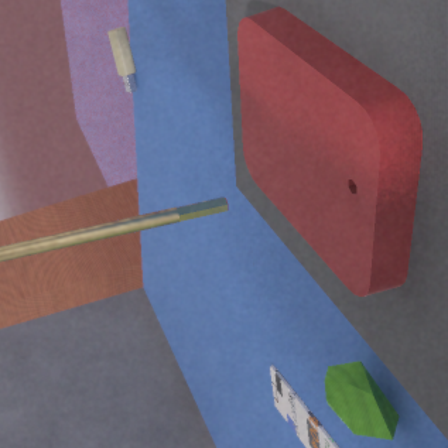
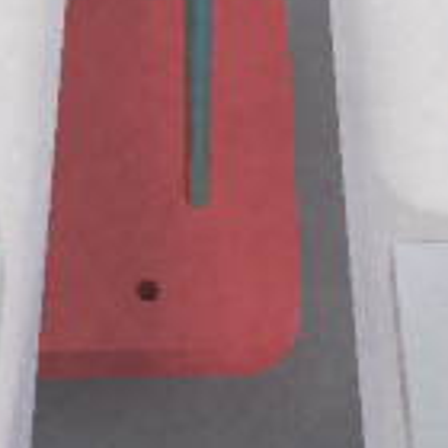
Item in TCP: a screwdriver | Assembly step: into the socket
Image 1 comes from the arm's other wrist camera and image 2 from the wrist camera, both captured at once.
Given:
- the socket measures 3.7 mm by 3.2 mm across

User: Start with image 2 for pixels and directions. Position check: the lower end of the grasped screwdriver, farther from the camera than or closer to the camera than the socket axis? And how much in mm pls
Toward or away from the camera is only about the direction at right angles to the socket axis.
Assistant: Closer, 3.3 mm

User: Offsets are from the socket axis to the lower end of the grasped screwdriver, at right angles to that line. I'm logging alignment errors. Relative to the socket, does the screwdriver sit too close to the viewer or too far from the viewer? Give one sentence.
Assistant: It sits too close to the viewer.

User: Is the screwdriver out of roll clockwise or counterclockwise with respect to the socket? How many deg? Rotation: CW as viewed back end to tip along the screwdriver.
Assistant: Can't tell exactly from this view: probably between 11° clockwise and 19° counterclockwise. A closer look or another angle would help.

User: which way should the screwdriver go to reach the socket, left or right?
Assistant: left

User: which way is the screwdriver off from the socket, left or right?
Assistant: right

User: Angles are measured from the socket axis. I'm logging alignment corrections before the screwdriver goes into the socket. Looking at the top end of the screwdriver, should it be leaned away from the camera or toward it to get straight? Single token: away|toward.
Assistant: toward

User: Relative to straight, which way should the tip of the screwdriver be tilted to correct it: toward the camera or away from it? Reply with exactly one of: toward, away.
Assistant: away

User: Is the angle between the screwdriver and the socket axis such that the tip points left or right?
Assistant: Left

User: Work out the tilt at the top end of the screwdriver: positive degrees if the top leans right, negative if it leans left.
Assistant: +2°
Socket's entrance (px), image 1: (352, 186)
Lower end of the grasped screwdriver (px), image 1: (226, 203)
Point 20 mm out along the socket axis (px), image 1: (257, 215)
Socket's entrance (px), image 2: (148, 290)
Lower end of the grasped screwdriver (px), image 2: (197, 199)
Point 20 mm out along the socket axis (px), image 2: (139, 213)
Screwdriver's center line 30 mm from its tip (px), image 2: (197, 42)
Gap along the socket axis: 27.5 mm
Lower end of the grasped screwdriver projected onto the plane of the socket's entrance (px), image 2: (204, 306)
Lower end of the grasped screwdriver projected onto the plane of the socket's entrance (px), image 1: (361, 162)

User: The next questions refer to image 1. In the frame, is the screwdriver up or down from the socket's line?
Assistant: It's up from the line in the frame.

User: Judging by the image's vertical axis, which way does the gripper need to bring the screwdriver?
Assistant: Down

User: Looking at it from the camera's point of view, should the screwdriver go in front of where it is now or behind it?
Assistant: behind

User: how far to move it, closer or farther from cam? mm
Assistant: farther, 7.1 mm
